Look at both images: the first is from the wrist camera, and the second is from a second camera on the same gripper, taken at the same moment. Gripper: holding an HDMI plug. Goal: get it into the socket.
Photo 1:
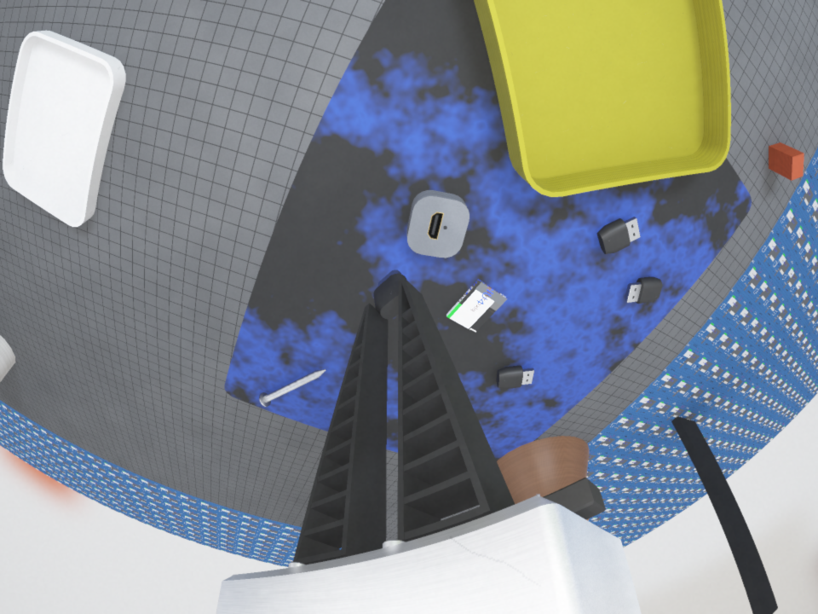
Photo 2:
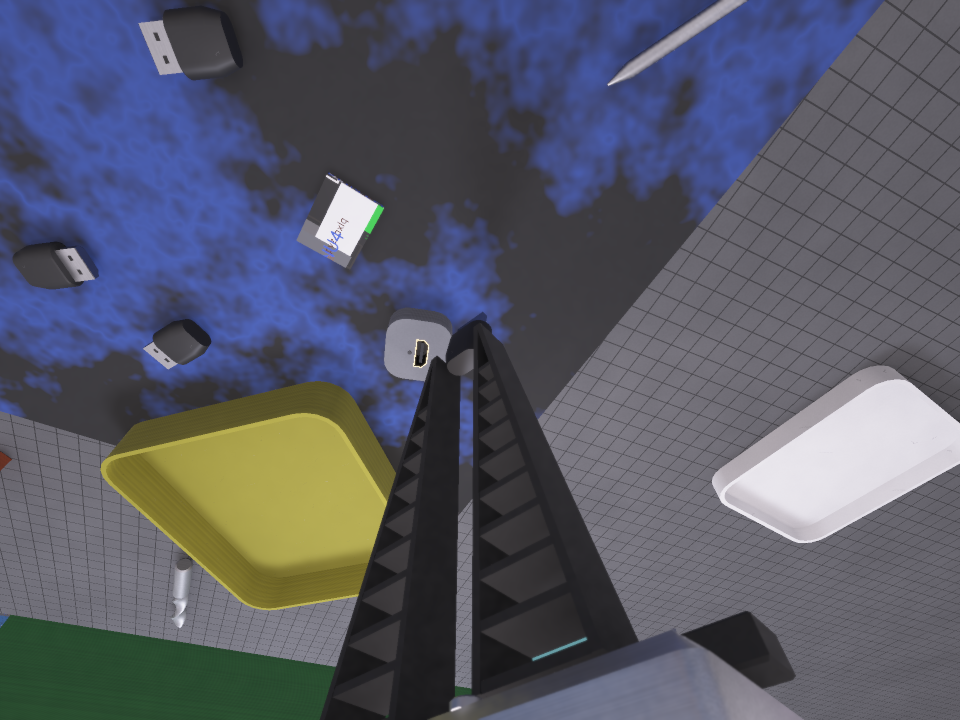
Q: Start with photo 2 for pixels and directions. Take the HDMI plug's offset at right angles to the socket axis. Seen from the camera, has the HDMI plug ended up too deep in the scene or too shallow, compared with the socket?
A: Too shallow
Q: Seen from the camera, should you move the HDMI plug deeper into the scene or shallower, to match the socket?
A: Deeper
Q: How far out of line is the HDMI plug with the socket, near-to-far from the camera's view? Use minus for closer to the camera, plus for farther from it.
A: -26.5 mm
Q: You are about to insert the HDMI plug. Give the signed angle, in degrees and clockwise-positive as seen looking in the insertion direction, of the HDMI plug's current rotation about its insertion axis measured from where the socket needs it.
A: +38°
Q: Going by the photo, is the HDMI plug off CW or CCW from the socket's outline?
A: It's off 38° CW.
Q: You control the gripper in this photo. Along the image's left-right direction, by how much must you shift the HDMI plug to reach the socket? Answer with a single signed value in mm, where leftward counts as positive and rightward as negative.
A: +21.7 mm
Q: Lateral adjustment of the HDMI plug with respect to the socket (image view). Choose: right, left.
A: Left
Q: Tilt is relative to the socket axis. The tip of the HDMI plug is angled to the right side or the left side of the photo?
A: It is angled to the right side.
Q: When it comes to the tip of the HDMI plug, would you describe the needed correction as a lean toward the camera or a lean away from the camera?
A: Away
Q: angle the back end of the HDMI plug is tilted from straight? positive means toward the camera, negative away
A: -2°
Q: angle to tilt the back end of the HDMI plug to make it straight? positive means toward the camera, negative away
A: +2°
